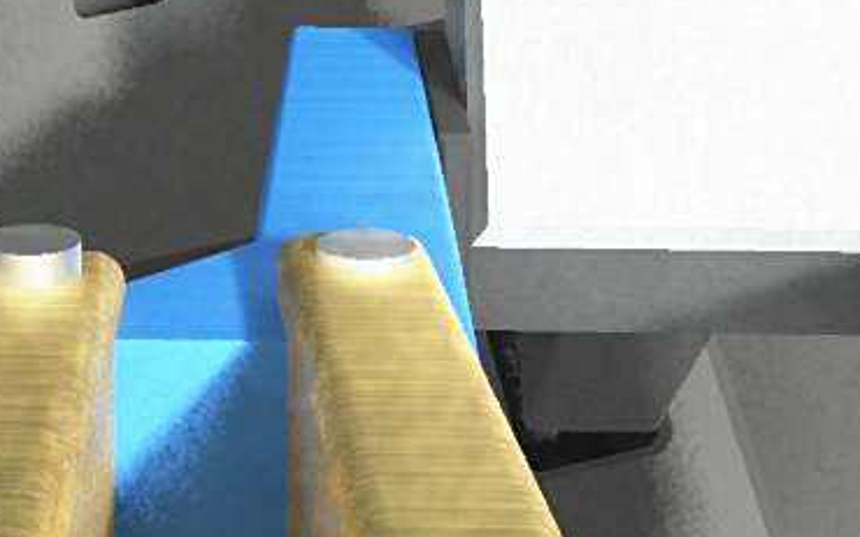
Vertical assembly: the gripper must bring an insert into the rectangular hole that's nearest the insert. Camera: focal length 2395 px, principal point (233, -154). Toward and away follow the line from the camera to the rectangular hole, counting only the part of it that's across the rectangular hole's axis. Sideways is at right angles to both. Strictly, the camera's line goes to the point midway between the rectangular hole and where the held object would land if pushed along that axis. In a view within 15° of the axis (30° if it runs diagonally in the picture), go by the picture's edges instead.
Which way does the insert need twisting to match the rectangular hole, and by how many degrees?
Counterclockwise, 14°
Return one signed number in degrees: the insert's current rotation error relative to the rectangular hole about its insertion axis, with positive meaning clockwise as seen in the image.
14
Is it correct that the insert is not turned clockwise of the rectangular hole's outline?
No
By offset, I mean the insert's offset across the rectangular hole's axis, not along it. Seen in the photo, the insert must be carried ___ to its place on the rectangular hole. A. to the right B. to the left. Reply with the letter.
B
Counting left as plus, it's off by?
-1.0 mm
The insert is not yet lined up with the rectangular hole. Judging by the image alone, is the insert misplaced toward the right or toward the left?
Toward the right
